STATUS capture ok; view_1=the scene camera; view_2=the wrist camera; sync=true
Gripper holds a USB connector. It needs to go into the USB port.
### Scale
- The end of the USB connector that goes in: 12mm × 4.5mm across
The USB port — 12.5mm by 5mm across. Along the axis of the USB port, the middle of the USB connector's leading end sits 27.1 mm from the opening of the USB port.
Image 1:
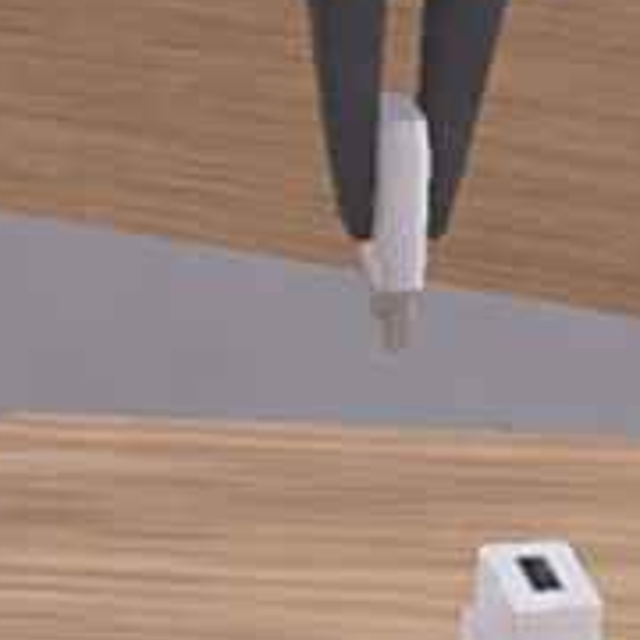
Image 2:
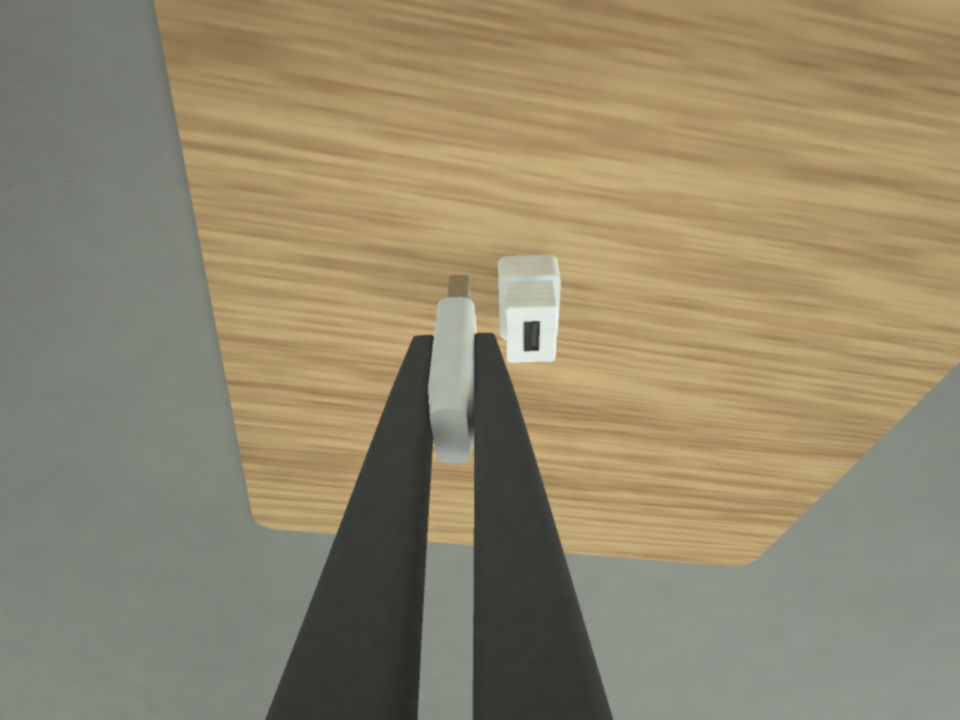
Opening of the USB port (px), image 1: (539, 573)
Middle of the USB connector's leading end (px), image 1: (388, 337)
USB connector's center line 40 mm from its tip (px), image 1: (396, 116)
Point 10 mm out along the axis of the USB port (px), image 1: (543, 519)
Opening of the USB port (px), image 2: (531, 336)
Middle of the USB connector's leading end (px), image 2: (461, 295)
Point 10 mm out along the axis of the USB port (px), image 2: (533, 359)
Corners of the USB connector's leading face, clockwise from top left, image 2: (449, 274), (469, 274), (472, 314), (453, 315)
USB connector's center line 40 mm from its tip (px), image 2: (451, 430)
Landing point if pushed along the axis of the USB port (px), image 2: (463, 231)
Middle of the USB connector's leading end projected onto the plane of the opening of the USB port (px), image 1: (381, 479)
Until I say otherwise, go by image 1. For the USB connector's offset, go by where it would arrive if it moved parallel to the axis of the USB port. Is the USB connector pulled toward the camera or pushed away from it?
pushed
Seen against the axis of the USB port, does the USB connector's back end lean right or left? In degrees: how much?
Left, 1°
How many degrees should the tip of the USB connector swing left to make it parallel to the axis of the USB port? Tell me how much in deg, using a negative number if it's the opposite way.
+1
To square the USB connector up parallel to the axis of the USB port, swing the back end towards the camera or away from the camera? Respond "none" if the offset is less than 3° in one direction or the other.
none
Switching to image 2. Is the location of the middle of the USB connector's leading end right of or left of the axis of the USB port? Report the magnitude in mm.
Left, 18.3 mm
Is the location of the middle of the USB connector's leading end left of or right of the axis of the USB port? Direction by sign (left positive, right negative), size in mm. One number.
+18.3
